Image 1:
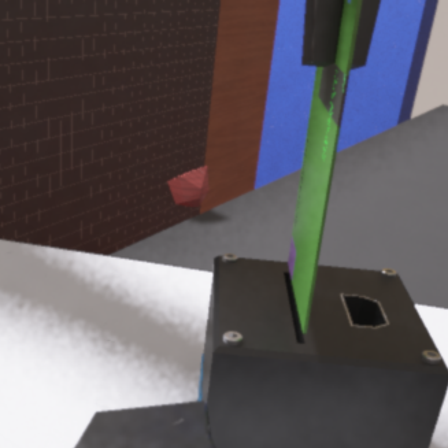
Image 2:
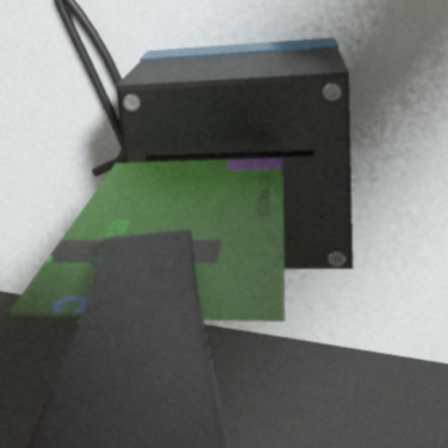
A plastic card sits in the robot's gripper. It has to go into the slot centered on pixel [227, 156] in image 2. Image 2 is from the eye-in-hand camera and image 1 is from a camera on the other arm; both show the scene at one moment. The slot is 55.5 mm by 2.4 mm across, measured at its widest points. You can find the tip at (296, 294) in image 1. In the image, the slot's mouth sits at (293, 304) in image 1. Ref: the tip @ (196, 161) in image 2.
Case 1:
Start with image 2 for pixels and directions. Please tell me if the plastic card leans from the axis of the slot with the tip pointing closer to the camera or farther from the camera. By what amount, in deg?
farther, 1 degree
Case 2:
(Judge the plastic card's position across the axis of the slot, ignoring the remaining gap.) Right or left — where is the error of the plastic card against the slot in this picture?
Left
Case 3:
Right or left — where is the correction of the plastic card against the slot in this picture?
Right
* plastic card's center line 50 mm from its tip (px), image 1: (322, 124)
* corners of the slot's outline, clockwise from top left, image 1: (283, 271), (289, 272), (305, 344), (297, 343)
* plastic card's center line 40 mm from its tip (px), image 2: (177, 214)
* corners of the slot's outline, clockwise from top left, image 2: (145, 155), (313, 149), (313, 156), (145, 161)
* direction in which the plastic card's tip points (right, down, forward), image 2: [0.19, -0.26, 0.95]
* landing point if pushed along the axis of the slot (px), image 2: (199, 154)
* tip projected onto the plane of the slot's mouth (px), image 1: (292, 316)
